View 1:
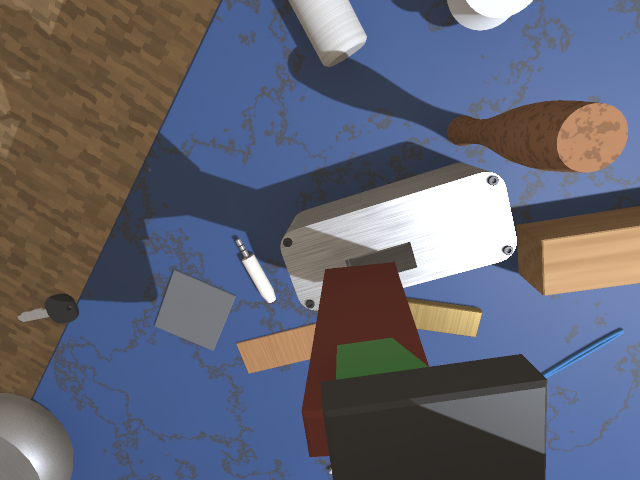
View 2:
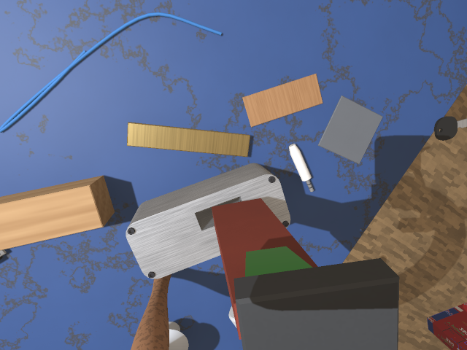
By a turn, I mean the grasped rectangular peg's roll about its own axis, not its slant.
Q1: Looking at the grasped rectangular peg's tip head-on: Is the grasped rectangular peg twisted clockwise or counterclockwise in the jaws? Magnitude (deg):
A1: 0.1° counterclockwise
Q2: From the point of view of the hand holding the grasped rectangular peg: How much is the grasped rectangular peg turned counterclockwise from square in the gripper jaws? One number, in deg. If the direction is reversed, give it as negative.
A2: -0.1
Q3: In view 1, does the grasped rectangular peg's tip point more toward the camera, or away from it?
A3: Away
